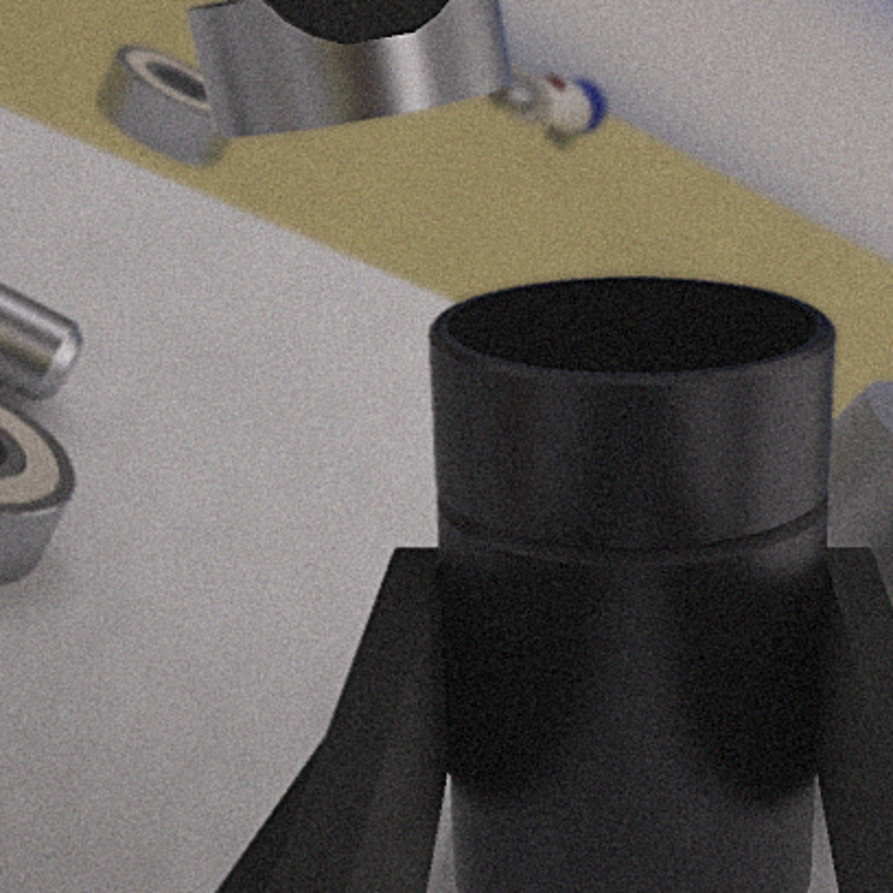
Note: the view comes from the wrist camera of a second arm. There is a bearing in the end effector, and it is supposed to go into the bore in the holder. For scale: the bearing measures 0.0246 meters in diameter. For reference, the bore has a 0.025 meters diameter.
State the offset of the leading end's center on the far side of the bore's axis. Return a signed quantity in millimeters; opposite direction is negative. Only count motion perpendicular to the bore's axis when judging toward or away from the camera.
32.3
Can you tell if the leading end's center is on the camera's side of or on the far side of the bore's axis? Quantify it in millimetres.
far side, 32.3 mm
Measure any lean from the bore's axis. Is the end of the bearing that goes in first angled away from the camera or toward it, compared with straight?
toward
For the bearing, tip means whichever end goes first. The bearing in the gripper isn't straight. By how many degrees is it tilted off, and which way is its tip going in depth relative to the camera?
3°, tip toward the camera
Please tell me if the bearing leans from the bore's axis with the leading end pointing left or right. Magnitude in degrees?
right, 9 degrees
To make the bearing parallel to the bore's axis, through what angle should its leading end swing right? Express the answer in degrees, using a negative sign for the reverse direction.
-9
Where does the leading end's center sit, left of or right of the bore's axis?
left
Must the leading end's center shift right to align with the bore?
yes
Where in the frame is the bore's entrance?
(632, 321)
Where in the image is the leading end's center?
(366, 107)
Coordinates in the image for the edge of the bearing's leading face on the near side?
(354, 122)
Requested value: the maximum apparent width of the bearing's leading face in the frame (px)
302 px
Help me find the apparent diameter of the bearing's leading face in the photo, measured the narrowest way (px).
24 px
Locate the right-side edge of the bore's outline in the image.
(814, 317)
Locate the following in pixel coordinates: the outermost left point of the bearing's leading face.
(217, 133)
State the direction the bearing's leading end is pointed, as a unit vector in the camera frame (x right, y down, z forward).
[0.16, 0.92, 0.36]
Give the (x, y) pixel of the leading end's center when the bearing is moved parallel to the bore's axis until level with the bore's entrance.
(373, 229)
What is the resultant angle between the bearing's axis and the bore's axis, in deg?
9 degrees
